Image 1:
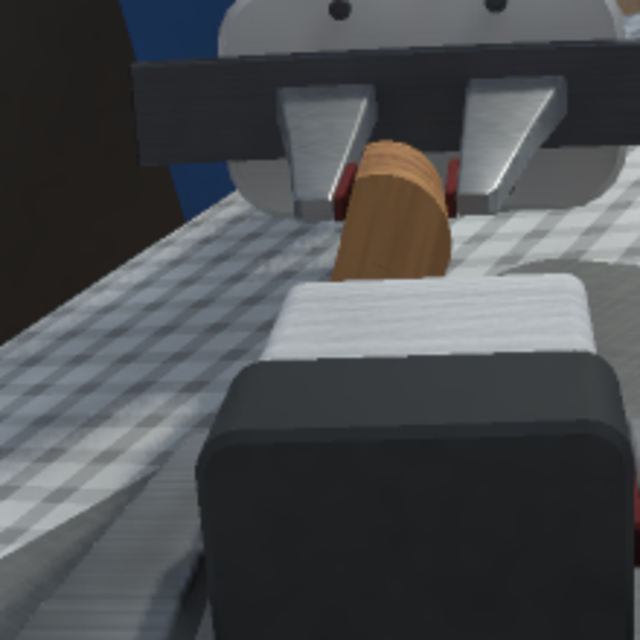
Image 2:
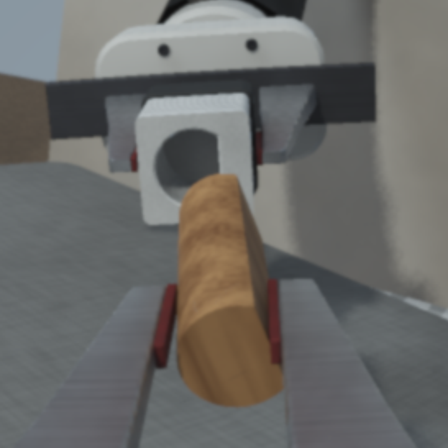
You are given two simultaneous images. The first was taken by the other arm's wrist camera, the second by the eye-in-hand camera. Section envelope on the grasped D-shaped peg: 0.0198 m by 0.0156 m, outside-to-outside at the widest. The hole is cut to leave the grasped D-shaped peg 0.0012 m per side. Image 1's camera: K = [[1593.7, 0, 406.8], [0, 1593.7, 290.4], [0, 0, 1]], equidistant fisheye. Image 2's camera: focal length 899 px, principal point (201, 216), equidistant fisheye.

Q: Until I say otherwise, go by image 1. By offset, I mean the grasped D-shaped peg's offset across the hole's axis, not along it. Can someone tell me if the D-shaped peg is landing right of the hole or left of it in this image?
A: It's landing left of it.
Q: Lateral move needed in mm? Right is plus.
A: 10.7 mm
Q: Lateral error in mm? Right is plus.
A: -10.7 mm
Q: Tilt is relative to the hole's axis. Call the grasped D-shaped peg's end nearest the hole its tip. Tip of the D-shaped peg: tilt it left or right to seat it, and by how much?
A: Left by 2°
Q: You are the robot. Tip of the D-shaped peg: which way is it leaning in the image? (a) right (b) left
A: a
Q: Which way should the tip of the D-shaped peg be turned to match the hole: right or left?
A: Left
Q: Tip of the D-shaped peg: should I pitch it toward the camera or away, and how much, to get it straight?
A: Away, 8°
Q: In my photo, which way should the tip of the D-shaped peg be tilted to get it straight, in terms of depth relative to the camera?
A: Away from the camera
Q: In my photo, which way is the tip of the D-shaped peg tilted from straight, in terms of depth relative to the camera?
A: Toward the camera
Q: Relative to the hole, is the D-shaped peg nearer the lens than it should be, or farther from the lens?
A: Nearer
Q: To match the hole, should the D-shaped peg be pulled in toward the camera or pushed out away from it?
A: Pushed out
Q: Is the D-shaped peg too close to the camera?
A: Yes.
